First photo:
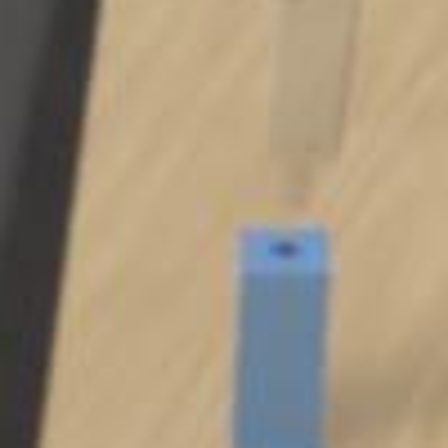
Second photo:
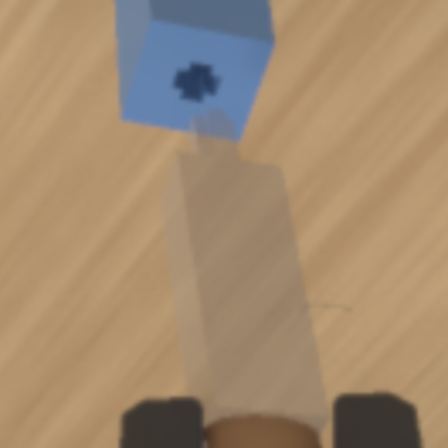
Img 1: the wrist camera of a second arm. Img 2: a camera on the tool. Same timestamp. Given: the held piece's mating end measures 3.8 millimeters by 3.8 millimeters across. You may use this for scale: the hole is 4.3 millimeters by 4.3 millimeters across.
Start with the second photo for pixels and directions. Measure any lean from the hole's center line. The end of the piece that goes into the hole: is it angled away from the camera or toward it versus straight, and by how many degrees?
Toward the camera, 3°

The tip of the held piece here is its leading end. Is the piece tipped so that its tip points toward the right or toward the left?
Its tip points toward the left.

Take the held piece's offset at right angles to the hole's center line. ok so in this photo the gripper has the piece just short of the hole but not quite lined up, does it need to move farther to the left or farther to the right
farther to the left
